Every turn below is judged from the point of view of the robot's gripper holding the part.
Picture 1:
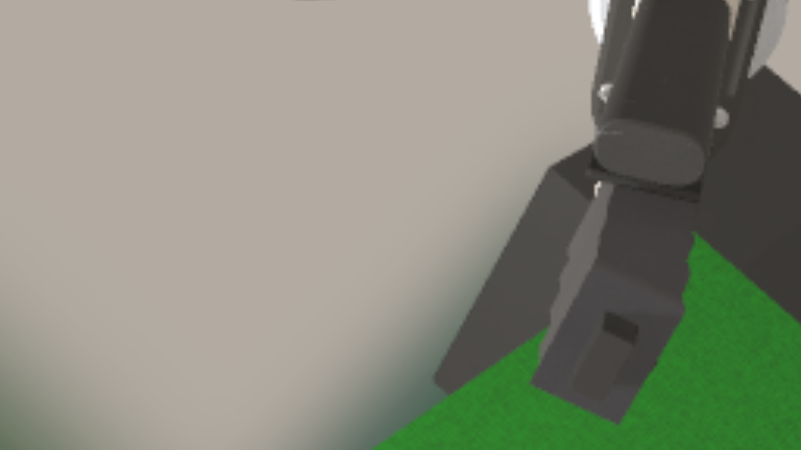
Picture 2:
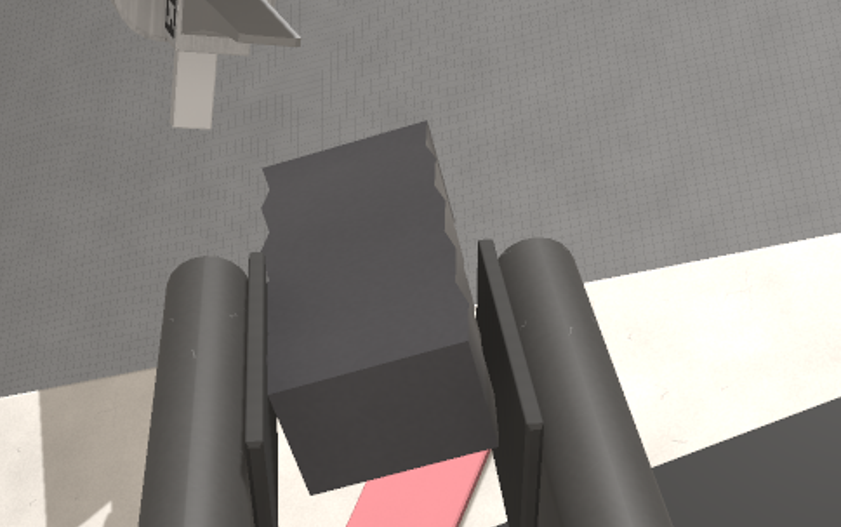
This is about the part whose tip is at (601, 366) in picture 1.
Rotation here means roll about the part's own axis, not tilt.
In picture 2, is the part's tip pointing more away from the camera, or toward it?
Away
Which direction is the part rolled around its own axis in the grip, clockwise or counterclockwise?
Counterclockwise
